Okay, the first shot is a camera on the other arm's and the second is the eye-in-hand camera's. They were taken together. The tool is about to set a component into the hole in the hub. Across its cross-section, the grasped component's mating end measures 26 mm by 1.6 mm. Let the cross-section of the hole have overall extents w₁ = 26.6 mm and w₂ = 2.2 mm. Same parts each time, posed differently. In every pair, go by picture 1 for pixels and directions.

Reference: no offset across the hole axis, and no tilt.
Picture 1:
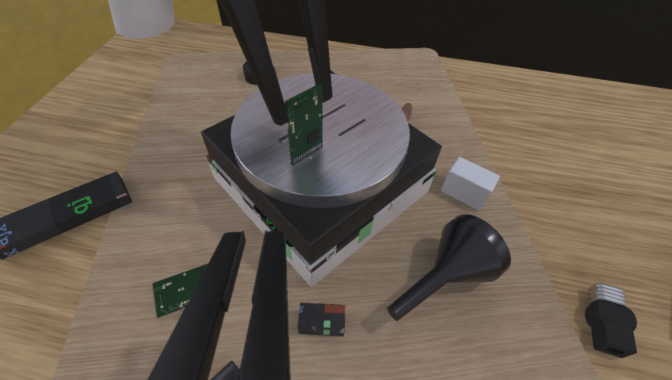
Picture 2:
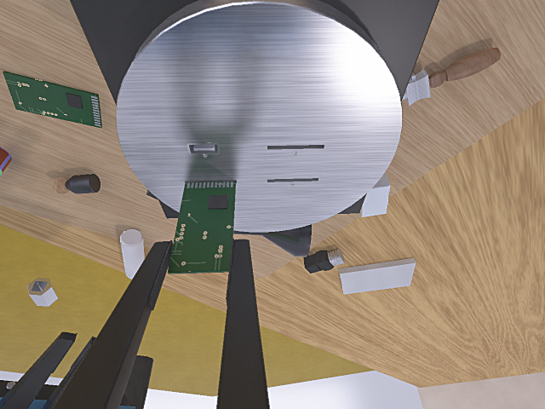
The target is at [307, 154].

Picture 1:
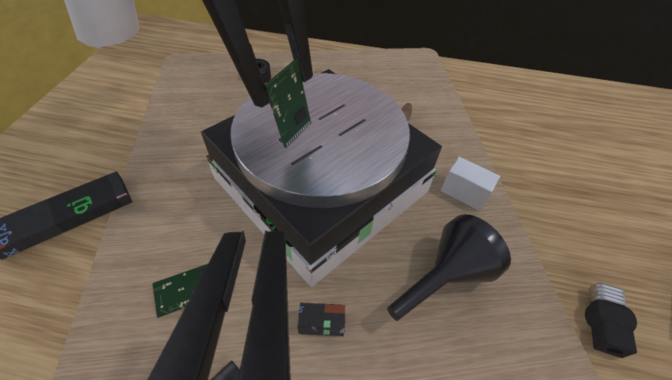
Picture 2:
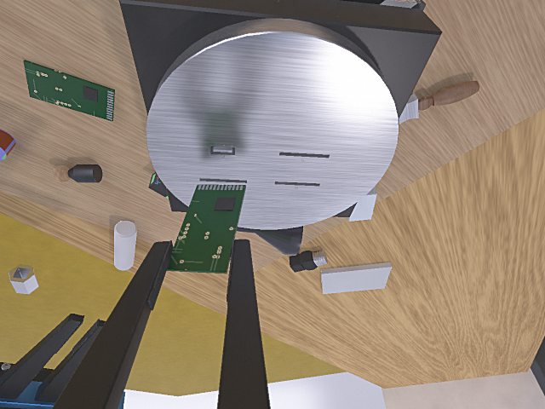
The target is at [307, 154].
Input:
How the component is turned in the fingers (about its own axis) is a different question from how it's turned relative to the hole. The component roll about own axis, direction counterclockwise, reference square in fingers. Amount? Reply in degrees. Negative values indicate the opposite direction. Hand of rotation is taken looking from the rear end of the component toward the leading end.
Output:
5
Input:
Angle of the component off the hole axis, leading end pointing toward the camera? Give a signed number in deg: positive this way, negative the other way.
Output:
-3
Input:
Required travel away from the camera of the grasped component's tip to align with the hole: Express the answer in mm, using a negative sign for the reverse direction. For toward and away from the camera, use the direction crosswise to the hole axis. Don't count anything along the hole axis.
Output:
-7
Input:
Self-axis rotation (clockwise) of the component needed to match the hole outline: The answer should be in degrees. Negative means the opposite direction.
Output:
11
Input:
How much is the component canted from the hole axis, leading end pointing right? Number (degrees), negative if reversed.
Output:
8
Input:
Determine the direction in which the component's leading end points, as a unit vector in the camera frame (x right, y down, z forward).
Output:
[0.09, 0.55, 0.83]

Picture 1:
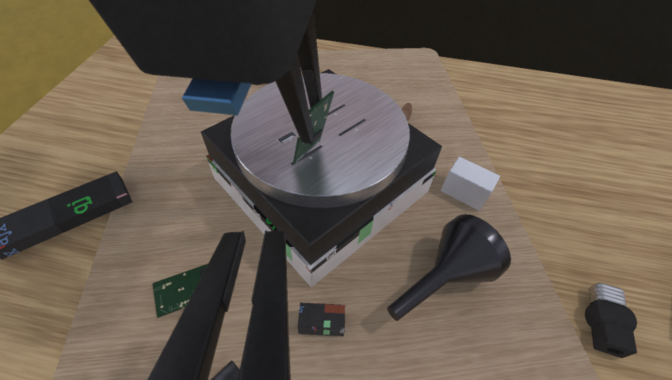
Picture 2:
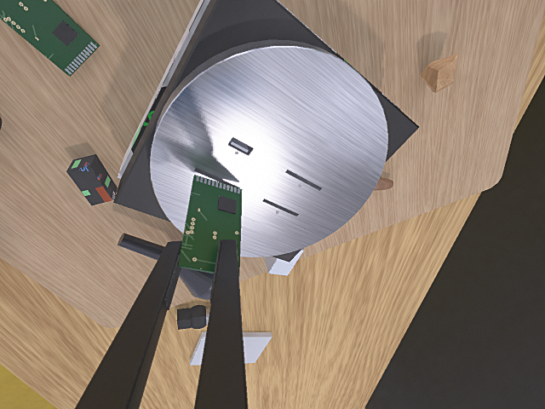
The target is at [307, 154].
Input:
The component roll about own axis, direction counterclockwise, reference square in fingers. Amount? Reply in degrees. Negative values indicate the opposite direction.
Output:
-27
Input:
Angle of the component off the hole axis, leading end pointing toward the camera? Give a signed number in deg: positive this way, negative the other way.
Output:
-13
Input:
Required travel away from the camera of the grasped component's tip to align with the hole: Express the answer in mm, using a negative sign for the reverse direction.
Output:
0
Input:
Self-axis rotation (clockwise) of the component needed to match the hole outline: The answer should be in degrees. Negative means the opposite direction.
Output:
10
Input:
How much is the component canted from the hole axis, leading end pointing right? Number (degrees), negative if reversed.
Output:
-9
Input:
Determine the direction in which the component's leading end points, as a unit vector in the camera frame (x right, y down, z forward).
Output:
[-0.20, 0.43, 0.88]

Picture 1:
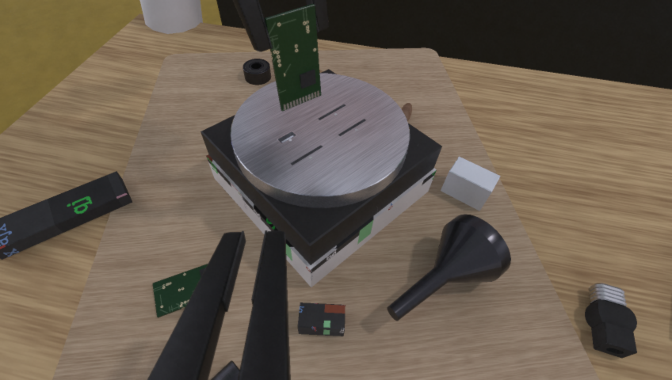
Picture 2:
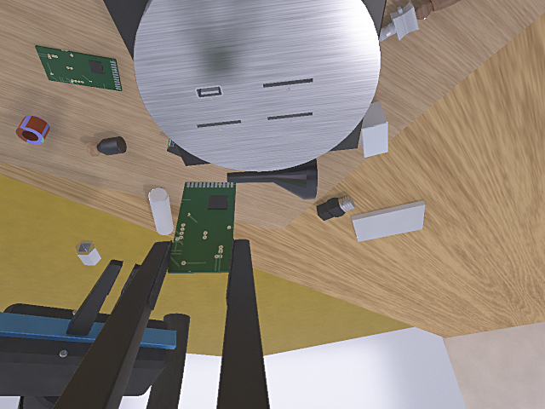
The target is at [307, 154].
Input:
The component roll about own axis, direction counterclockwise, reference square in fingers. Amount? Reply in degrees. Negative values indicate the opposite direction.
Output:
-2
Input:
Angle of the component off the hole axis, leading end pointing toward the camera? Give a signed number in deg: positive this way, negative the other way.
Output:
4
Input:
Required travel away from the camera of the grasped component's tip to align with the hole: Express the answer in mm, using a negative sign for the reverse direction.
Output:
1
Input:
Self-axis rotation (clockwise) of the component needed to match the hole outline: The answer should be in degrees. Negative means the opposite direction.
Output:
-8
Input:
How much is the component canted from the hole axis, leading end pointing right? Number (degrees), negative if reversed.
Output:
3
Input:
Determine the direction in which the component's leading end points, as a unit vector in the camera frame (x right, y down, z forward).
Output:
[0.03, 0.66, 0.75]

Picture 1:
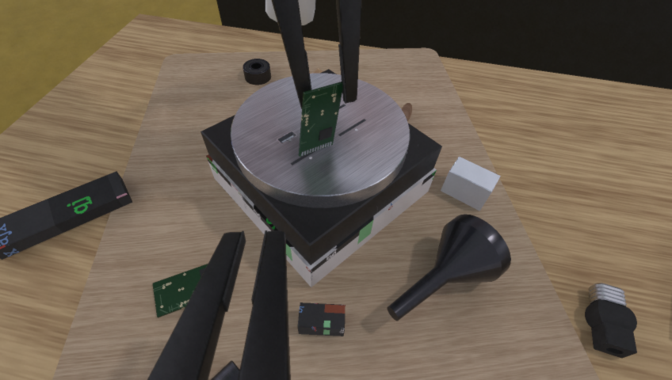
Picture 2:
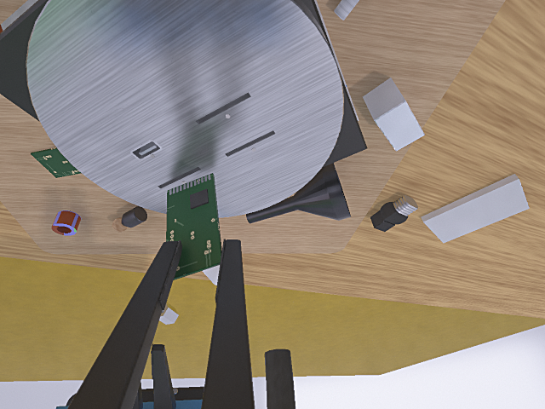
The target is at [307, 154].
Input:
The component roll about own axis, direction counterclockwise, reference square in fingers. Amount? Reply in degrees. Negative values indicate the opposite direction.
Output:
19
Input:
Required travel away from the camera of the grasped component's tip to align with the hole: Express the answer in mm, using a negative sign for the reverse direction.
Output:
-1
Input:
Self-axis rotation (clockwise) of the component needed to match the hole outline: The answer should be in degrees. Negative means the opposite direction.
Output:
-9
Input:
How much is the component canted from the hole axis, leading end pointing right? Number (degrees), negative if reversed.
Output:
-6
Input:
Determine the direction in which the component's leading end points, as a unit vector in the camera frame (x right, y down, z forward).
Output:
[-0.14, 0.61, 0.78]
